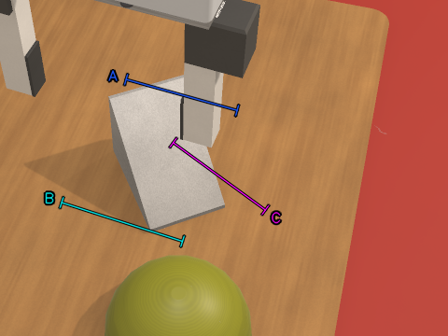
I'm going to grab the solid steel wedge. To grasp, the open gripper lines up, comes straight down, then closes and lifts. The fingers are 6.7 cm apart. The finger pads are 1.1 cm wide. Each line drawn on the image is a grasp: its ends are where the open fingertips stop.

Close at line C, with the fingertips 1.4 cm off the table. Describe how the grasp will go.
A finger hits the solid steel wedge on the way in.
